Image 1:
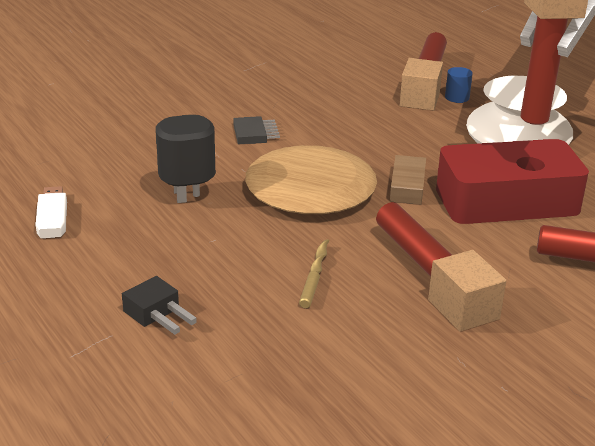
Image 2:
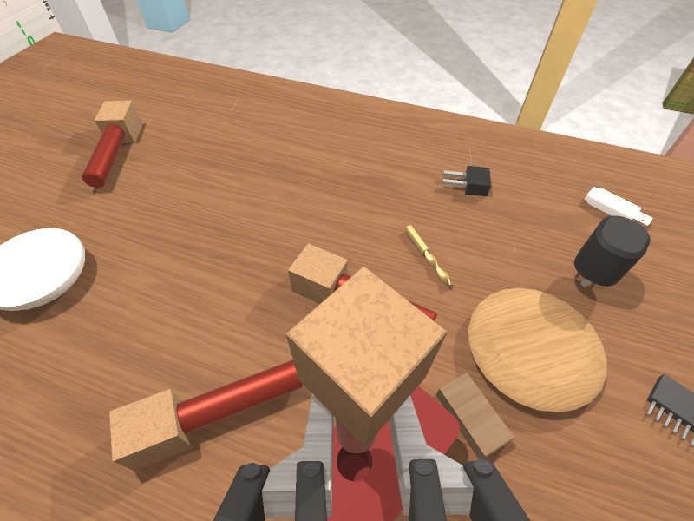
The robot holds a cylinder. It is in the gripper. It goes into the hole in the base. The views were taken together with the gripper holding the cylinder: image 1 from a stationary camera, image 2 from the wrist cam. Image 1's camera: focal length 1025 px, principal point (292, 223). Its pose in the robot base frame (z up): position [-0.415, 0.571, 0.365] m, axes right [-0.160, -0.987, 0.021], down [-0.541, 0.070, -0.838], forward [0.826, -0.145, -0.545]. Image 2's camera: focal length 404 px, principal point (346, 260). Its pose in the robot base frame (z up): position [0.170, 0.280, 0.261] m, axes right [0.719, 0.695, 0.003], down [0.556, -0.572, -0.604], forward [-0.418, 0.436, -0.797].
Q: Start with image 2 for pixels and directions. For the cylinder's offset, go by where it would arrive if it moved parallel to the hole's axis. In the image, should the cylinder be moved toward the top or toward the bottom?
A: Bottom
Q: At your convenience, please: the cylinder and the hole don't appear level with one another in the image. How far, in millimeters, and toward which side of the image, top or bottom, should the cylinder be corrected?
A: Toward the bottom, 5.4 mm
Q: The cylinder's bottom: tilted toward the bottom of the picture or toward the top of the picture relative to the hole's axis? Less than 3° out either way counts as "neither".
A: neither
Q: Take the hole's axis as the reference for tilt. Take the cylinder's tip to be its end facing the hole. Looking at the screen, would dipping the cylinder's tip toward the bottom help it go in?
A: Yes
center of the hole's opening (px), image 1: (530, 163)
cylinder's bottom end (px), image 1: (534, 119)
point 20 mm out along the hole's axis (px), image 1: (535, 137)
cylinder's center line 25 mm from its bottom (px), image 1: (540, 83)
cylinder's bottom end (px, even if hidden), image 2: (356, 432)
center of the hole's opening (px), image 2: (354, 461)
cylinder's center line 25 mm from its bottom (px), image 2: (357, 418)
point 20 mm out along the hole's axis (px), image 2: (355, 452)
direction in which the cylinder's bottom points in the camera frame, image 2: [-0.01, 0.57, 0.82]
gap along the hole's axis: 34.9 mm
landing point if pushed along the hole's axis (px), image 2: (354, 449)
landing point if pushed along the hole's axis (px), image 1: (526, 166)
